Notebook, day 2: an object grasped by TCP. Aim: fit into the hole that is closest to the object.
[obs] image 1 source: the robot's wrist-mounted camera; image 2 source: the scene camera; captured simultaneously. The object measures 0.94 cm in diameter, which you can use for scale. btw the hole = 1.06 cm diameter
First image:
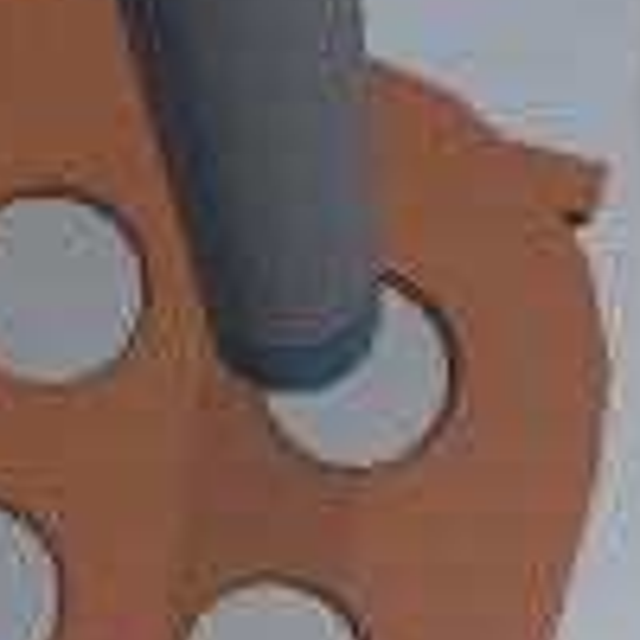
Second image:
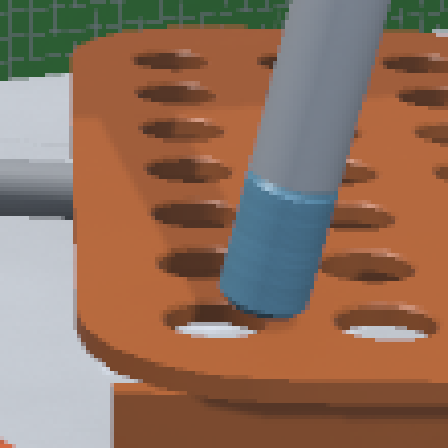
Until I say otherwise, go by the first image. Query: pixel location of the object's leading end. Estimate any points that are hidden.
[294, 314]
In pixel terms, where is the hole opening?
[359, 369]
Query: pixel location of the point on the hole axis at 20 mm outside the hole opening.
[419, 329]
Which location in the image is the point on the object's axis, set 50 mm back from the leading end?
[247, 42]
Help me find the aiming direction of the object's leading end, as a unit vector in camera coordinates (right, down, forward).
[0.17, 0.09, 0.98]
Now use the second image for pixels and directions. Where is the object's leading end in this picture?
[260, 303]
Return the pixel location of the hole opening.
[215, 318]
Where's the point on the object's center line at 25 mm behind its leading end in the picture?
[320, 76]
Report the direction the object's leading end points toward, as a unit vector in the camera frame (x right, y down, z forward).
[-0.20, 0.89, 0.41]
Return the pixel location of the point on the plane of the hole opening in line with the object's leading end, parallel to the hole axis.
[259, 324]
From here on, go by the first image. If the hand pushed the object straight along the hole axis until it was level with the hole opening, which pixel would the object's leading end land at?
[289, 319]
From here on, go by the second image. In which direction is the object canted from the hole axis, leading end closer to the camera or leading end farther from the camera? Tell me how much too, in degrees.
Farther, 3°
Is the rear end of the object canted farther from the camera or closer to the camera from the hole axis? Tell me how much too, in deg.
Closer, 3°
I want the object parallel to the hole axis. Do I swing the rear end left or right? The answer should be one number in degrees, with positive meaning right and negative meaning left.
-11
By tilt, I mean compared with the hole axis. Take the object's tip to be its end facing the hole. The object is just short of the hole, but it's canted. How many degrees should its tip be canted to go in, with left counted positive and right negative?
-11°
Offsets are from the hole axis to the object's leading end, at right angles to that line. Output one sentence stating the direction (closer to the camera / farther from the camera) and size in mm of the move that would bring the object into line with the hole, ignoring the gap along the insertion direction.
Move it 1.3 mm farther from the camera.
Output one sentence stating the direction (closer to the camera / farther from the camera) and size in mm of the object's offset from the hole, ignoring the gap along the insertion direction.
The object is 1.3 mm closer to the camera.
